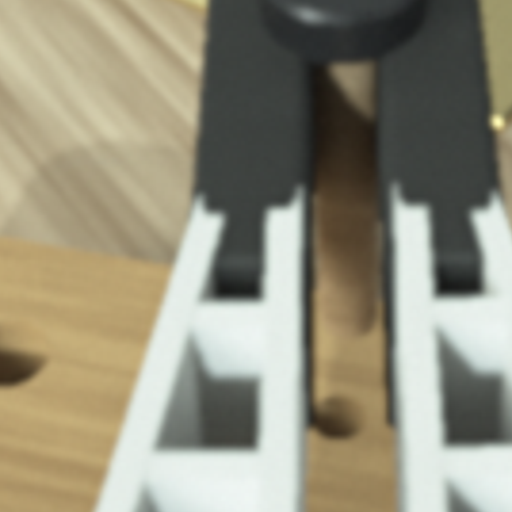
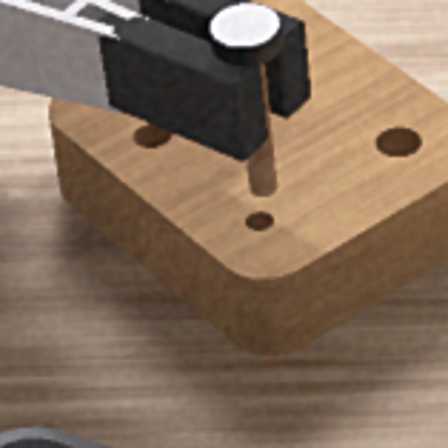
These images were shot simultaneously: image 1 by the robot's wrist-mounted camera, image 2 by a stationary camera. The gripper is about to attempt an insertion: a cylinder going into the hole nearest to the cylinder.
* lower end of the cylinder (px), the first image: [349, 317]
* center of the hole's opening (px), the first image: [339, 417]
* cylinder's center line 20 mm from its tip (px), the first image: [346, 151]
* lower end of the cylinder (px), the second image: [263, 187]
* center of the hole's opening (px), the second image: [259, 221]
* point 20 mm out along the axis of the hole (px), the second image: [252, 139]
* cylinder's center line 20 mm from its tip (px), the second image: [254, 105]
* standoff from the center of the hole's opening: 10.7 mm
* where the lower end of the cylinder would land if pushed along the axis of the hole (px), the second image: [267, 230]
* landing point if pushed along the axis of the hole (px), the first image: [354, 394]
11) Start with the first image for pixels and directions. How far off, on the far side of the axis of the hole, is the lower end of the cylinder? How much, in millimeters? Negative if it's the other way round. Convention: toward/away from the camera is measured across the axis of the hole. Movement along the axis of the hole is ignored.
+2.7
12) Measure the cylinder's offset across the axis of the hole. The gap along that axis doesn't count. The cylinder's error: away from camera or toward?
Away from the camera.
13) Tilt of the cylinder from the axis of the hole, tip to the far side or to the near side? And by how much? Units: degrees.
0°
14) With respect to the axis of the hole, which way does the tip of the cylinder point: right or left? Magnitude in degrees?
2° left
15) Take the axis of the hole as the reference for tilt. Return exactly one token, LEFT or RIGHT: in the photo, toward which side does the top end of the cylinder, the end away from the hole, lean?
RIGHT
